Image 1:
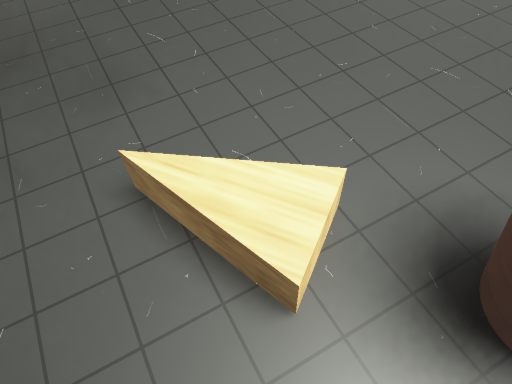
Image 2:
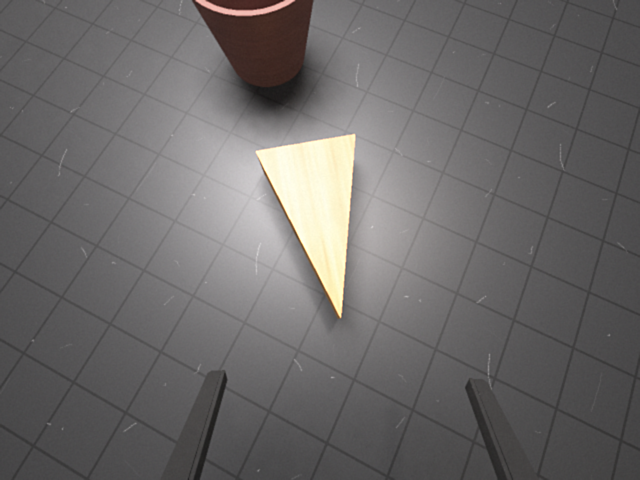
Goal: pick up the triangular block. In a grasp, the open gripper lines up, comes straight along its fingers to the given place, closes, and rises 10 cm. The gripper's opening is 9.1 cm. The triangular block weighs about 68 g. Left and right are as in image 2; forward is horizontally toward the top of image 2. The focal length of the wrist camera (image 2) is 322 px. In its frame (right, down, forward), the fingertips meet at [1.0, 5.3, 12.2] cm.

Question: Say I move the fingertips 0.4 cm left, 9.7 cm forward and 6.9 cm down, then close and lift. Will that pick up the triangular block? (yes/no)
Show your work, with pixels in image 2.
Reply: Open fingertips: [260, 201] and [398, 205]
Their height above the table: 1.6 cm
Way in: clear.
The fingers overlap it by 2.7 cm from their tips.
Width at the pads: 4.5 cm
Once gripped, the pads press on it about 15° from head-on.
Weight: about 68 g
Center of mass: [316, 204]
The pads can hold that.
Answer: yes
